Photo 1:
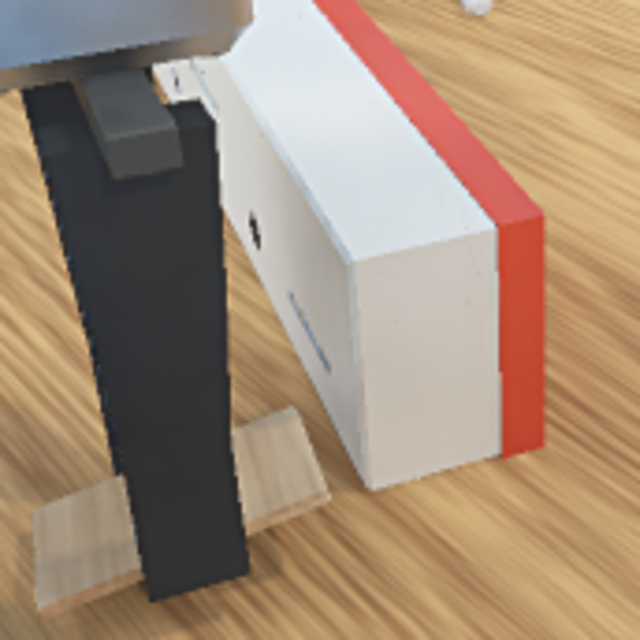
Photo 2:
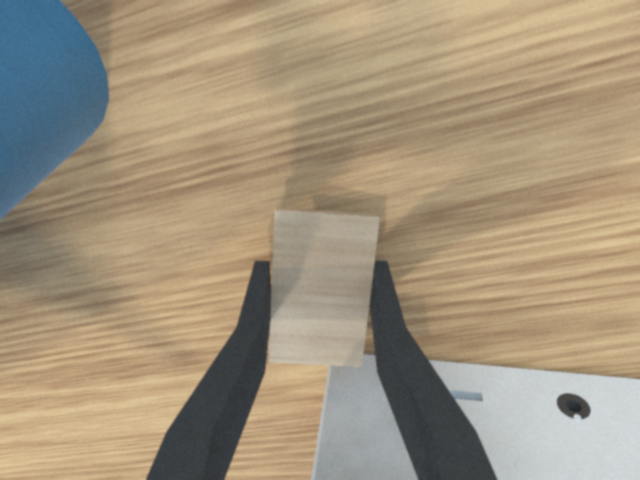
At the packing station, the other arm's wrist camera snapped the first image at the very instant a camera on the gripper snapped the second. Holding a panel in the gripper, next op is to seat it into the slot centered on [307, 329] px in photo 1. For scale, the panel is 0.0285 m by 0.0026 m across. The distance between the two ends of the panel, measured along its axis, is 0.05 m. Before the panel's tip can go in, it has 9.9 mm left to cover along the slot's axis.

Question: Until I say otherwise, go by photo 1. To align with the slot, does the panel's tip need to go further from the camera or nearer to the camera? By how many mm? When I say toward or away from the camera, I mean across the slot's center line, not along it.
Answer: 30 mm further

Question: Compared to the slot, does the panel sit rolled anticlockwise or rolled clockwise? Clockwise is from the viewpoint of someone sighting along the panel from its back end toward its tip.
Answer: Anticlockwise

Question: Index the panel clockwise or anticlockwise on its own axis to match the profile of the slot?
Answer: Clockwise

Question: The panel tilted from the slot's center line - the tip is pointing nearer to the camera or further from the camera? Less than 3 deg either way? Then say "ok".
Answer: Nearer
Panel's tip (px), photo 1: (312, 450)
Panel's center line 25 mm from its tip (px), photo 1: (177, 505)
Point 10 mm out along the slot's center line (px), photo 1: (258, 341)
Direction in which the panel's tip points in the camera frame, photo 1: [0.92, -0.35, 0.16]
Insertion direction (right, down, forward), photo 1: [0.93, -0.21, 0.31]
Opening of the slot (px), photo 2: (434, 392)
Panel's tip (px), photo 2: (315, 362)
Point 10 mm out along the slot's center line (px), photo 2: (438, 370)
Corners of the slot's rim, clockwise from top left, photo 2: (388, 383), (482, 392), (483, 401), (387, 392)
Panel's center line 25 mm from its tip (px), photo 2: (321, 292)
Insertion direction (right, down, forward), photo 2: [0.01, 0.82, 0.58]
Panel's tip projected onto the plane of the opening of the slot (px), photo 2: (315, 383)
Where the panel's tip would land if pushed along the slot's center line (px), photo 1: (366, 435)

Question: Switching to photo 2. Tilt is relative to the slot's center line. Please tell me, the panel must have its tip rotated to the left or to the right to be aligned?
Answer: To the right.

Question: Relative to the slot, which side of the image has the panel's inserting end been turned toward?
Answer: Left
